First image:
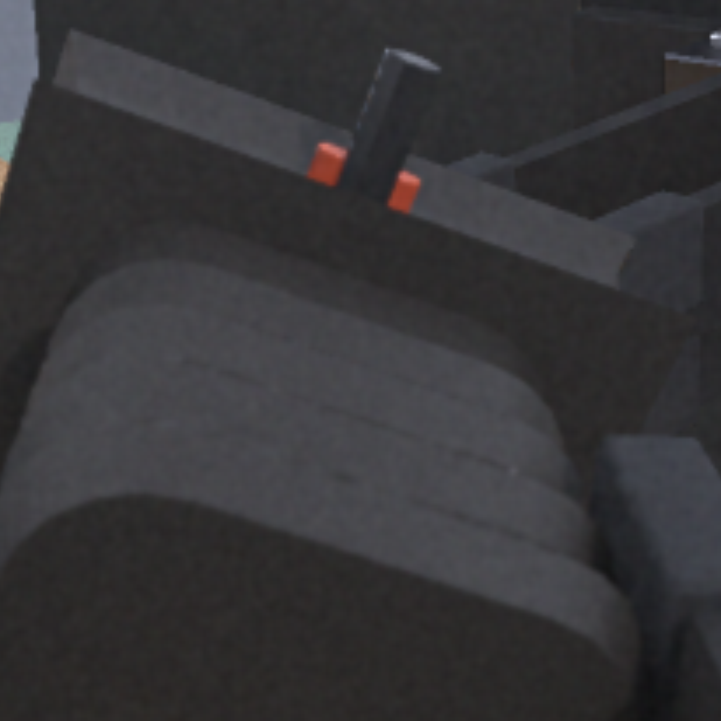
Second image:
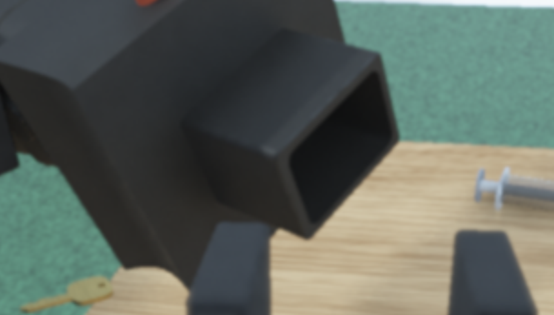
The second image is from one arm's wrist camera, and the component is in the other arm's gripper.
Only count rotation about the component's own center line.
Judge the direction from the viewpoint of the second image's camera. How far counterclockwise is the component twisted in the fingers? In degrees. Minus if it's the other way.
18
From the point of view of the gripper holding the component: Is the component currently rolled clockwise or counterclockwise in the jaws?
Clockwise
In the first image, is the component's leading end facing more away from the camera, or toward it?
Away
